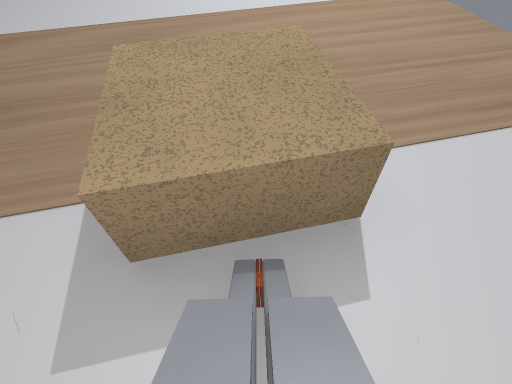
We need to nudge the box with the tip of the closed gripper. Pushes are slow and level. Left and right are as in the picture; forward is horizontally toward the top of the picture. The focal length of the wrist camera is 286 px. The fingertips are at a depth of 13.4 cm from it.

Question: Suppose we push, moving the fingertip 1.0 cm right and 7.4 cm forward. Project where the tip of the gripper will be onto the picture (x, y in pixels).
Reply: (273, 158)

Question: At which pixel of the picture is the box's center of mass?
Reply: (228, 124)

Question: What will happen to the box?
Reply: It slides, and turns counterclockwise by about 15° (seen from above).
